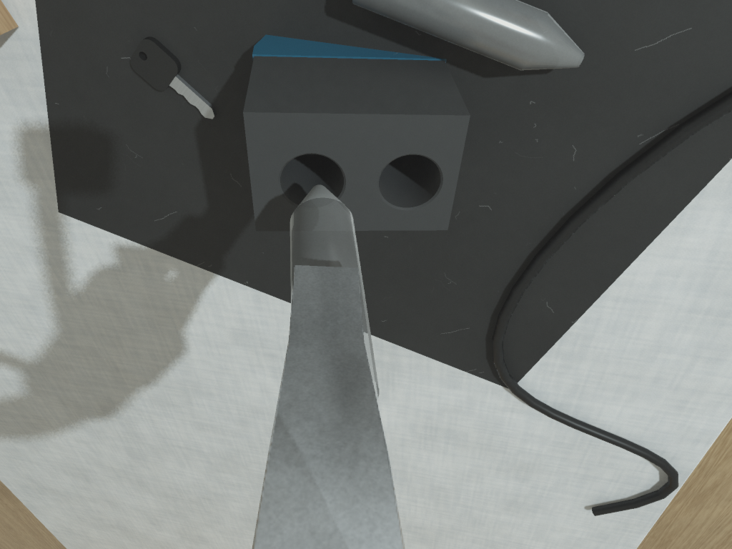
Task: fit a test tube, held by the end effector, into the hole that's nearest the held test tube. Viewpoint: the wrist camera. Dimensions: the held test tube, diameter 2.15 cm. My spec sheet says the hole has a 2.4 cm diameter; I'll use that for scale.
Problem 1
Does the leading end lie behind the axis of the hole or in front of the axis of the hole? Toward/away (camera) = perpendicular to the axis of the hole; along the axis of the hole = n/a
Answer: in front

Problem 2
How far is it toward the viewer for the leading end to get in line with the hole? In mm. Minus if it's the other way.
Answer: -2.0

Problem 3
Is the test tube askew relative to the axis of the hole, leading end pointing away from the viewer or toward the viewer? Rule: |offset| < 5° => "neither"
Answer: neither

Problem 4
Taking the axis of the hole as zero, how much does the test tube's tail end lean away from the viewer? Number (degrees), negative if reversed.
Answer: 1

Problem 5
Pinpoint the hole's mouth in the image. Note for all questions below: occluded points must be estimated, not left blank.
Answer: (312, 183)

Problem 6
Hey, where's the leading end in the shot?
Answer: (319, 190)

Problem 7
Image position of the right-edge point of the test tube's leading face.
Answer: (326, 190)

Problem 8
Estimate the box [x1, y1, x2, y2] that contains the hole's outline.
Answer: [280, 155, 343, 208]

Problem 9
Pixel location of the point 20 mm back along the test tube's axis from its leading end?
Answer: (322, 224)

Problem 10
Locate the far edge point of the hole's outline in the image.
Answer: (312, 208)

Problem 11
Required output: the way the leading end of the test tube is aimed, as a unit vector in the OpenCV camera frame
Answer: [-0.11, -0.69, 0.72]

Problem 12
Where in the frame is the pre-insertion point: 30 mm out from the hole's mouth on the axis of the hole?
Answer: (312, 232)

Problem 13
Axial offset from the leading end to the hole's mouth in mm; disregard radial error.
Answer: 8.2 mm

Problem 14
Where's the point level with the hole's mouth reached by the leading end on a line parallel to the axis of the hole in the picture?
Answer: (318, 178)
